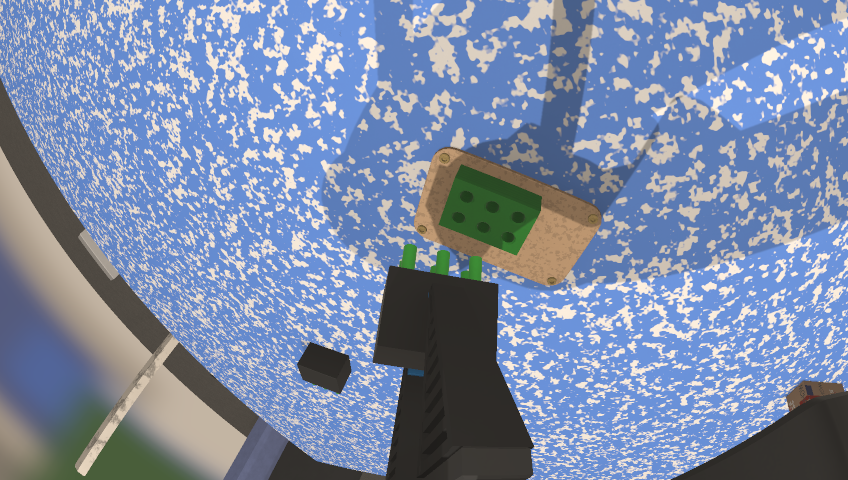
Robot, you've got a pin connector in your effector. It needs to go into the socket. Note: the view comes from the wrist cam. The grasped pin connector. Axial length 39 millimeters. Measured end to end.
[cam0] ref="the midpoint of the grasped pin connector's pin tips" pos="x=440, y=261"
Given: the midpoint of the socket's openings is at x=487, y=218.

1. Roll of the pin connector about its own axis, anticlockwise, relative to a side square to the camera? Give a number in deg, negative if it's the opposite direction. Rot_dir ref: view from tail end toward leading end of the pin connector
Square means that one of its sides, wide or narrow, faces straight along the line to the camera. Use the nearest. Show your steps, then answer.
Across its leading end, its midline runs from x=403, y=254 to x=475, y=267
Square to the camera, that would run from x=403, y=257 to x=476, y=264
So it's rolled about 10° clockwise
So: -10
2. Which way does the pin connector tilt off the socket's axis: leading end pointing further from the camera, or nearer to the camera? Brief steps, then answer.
If it were straight, the pin connector would be seen about 44° from end-on
It's seen about 61° from end-on
Its tail end leans 61 - 44 = 17° further from the camera, so its leading end points nearer to the camera
So: Nearer
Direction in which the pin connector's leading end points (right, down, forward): [0.10, -0.85, 0.52]
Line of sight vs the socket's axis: 36°
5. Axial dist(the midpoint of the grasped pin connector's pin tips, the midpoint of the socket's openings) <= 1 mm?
No
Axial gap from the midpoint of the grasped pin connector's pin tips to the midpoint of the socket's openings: 35.1 mm
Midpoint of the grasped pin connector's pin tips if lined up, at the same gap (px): x=471, y=271
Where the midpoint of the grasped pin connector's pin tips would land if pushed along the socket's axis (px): x=460, y=209
